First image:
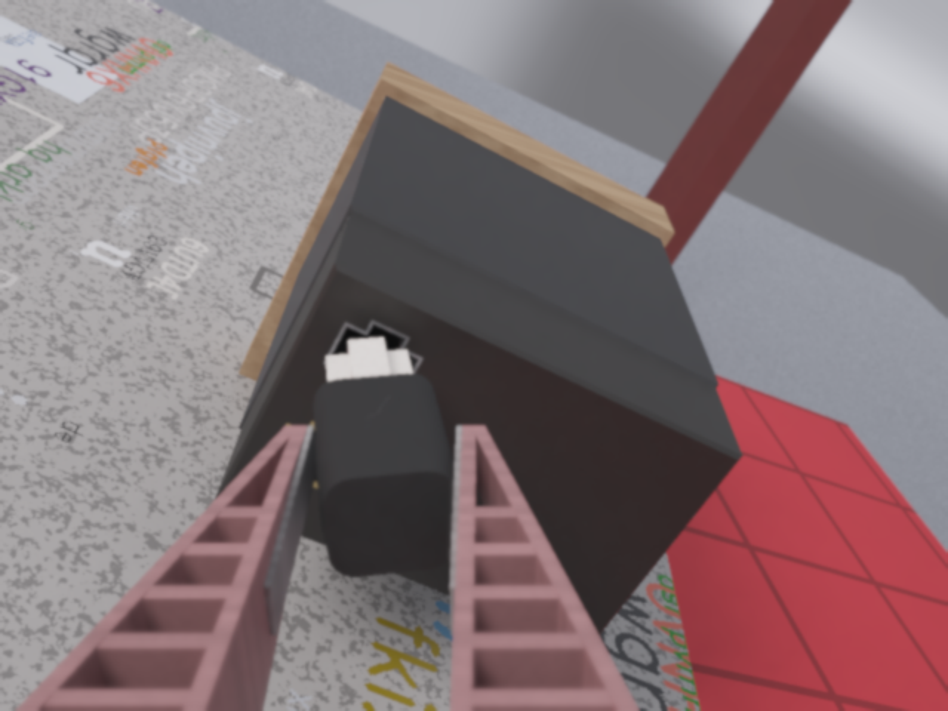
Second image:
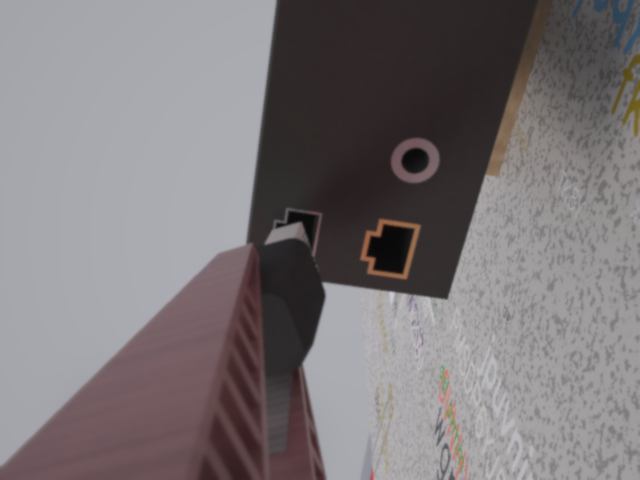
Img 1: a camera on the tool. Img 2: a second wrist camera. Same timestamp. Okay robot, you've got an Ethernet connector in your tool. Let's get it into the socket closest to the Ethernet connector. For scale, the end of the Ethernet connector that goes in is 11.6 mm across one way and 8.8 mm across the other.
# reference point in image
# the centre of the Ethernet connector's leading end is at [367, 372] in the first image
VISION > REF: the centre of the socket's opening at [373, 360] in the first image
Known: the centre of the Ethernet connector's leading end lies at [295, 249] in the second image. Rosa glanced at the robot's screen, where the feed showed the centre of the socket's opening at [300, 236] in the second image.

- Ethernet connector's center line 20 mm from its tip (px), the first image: [378, 441]
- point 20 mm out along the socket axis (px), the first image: [359, 434]
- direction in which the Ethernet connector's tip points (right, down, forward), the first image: [-0.17, -0.41, 0.89]
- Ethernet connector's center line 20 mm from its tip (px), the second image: [279, 289]
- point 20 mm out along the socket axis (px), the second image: [296, 285]
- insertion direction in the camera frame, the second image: [0.00, -0.48, 0.88]
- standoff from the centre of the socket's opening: 5.1 mm
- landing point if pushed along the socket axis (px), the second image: [296, 238]
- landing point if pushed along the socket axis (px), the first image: [371, 355]
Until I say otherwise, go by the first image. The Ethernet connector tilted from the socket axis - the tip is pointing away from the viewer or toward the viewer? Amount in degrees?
5.9° away
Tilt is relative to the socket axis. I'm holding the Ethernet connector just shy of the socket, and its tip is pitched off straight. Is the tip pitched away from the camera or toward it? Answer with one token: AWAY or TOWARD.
AWAY
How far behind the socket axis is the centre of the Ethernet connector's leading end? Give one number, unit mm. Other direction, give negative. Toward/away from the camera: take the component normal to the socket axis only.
-0.8
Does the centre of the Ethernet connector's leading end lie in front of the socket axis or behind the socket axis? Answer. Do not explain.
in front
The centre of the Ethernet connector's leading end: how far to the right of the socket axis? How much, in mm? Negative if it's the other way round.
-0.5
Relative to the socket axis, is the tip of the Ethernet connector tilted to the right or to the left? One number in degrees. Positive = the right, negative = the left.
-8.8
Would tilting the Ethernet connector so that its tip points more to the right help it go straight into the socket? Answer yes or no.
yes
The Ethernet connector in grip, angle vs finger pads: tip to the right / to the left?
left
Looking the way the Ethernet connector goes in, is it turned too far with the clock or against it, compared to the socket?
Against it
